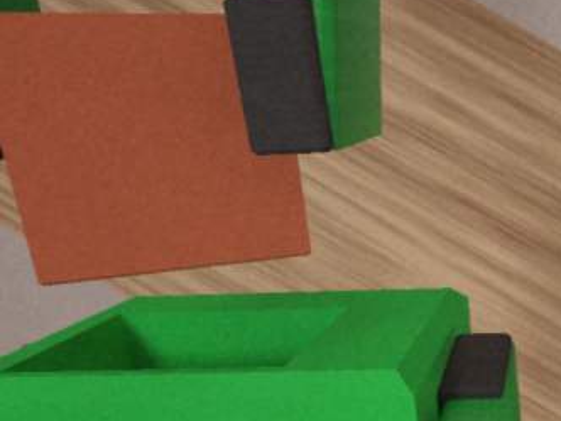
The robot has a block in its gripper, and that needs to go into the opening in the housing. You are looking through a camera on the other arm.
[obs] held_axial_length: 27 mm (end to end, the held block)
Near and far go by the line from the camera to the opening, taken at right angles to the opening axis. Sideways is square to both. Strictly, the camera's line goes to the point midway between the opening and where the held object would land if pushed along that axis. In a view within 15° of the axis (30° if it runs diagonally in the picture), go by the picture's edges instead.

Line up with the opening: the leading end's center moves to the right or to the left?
Left
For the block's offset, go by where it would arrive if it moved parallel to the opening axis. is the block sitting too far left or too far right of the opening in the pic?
too far right
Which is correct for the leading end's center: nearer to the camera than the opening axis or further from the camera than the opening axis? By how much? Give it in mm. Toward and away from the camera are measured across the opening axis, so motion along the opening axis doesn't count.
4 mm nearer
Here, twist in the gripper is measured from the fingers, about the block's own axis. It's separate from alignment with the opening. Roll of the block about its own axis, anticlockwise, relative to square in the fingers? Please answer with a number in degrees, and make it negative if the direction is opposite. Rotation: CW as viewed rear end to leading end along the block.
24.3
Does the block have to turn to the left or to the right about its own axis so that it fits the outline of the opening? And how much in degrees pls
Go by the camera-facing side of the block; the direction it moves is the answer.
24.3° left
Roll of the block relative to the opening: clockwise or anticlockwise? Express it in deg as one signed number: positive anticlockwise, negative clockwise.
24.3
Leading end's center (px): [191, 257]
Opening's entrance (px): [191, 336]
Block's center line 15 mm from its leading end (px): [166, 132]
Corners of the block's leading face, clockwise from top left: [39, 287], [76, 258], [306, 234], [312, 255]
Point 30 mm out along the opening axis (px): [142, 101]
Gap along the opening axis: 11 mm
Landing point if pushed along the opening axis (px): [208, 343]
